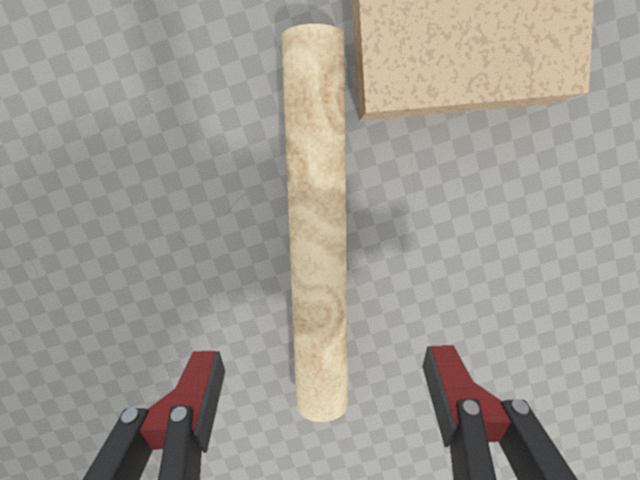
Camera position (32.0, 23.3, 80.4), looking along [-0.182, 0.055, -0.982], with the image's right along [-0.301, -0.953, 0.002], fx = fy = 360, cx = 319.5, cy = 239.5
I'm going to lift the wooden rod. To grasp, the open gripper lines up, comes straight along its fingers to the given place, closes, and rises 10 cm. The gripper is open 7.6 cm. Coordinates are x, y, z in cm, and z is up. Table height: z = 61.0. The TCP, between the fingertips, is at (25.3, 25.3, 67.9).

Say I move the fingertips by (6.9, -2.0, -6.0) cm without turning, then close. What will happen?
It's held firmly, and lifts cleanly.
